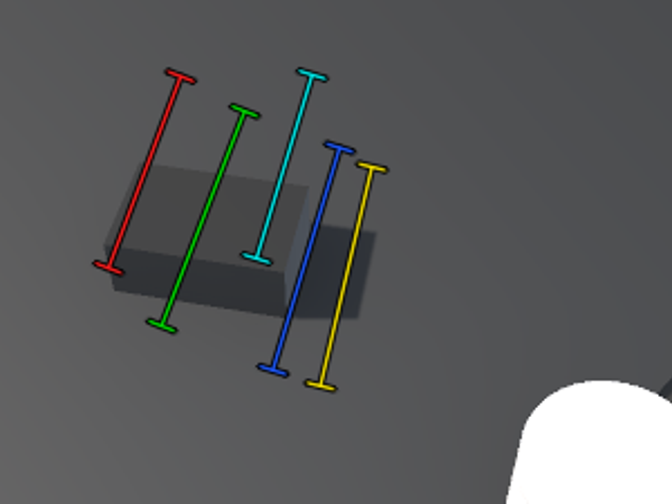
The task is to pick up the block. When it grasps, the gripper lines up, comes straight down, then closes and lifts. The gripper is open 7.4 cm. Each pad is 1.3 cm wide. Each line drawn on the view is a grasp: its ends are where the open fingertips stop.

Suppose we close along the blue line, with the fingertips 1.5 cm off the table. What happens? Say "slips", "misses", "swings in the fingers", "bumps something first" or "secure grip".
secure grip
